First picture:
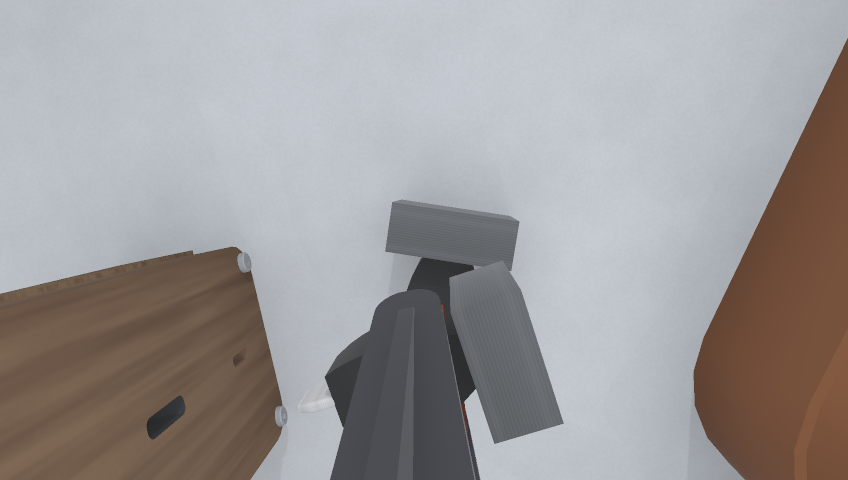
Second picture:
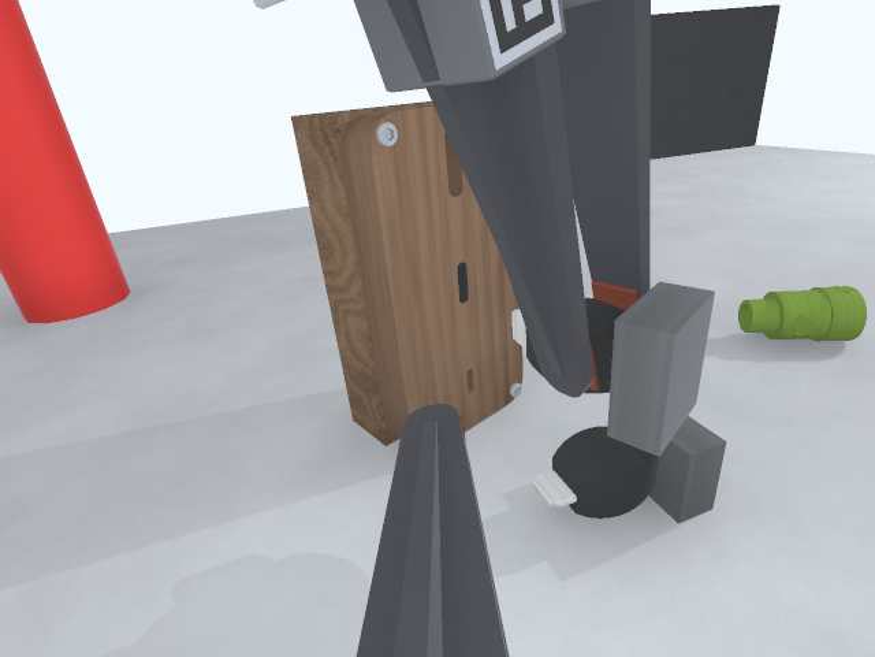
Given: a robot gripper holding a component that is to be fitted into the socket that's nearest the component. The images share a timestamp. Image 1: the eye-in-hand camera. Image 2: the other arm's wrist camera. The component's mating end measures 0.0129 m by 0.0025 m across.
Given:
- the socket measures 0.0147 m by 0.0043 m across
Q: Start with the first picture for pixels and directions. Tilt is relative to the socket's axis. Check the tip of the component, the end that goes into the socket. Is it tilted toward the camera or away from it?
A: Away from it
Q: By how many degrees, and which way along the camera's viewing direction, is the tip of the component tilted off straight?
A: 2° away from the camera
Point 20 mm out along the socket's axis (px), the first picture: x=260, y=398
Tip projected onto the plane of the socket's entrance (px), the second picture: x=455, y=303
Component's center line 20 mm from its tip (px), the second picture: x=573, y=341
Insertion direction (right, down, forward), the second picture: [-0.65, -0.27, 0.71]
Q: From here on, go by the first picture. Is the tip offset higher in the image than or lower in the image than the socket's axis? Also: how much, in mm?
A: 2.0 mm lower
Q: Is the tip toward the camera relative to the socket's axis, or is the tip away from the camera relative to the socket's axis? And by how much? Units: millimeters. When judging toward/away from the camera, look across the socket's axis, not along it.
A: 7.3 mm away
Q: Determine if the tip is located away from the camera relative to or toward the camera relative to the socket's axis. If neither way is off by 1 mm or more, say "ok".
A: Away
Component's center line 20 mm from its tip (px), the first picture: x=393, y=373
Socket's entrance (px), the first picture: x=167, y=416
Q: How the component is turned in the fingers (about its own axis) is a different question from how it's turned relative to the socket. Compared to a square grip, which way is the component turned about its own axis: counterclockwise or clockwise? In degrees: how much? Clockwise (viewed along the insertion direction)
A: 16 degrees clockwise
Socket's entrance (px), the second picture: x=462, y=283
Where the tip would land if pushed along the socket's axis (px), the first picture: x=186, y=422
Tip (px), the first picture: x=304, y=400
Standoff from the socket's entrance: 26.5 mm
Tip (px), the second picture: x=514, y=324
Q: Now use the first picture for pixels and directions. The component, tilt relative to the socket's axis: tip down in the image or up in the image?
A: Down
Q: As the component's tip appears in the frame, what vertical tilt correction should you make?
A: Tip tilted up
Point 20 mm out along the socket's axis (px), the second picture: x=506, y=296
